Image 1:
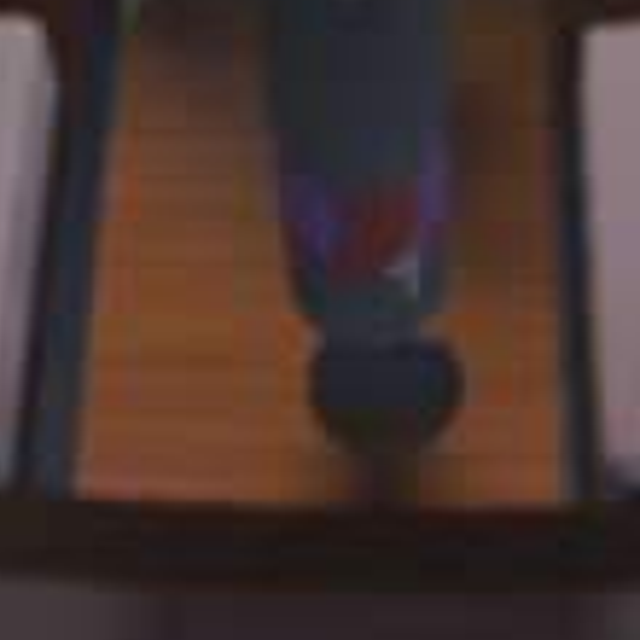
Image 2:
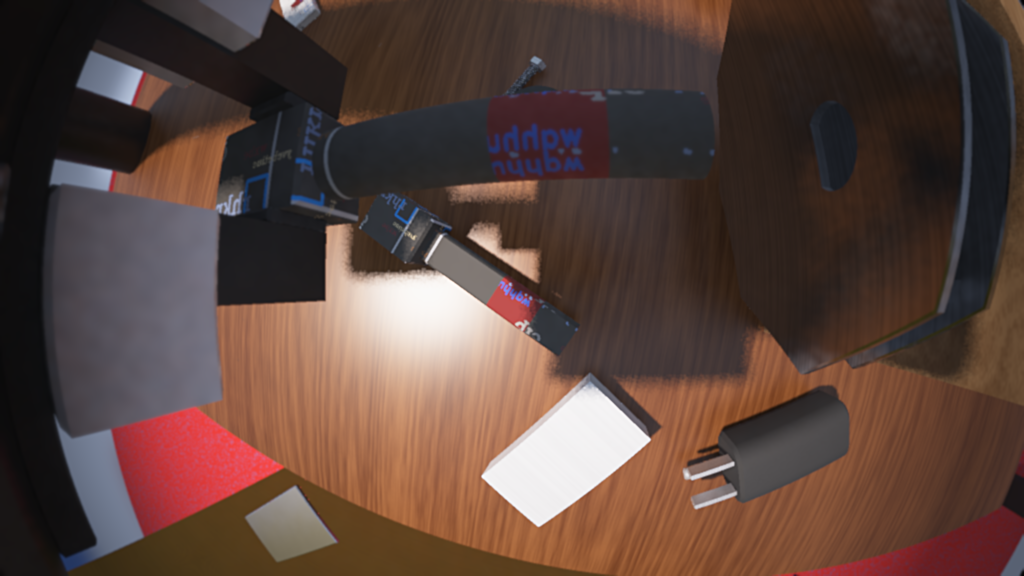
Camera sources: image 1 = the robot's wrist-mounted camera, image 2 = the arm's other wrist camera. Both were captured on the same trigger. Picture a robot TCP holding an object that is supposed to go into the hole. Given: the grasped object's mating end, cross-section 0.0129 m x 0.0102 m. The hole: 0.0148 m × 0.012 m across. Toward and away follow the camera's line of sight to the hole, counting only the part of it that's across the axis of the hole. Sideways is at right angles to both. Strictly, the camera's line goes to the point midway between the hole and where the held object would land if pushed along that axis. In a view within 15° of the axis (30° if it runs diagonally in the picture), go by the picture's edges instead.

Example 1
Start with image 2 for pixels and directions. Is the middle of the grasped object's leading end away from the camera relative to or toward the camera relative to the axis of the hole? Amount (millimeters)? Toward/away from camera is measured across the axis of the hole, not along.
0 mm
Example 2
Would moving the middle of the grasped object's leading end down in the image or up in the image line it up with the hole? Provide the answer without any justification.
Up
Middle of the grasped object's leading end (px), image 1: [367, 280]
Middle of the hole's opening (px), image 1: [384, 385]
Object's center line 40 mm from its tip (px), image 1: [352, 34]
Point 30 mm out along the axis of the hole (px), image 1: [376, 249]
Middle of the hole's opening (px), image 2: [830, 145]
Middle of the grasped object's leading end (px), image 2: [700, 135]
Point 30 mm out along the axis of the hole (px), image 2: [660, 128]
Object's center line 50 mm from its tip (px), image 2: [378, 156]
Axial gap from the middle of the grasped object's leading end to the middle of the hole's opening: 24 mm
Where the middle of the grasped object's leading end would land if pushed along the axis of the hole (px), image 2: [831, 150]
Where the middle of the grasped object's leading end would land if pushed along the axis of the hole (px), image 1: [374, 385]
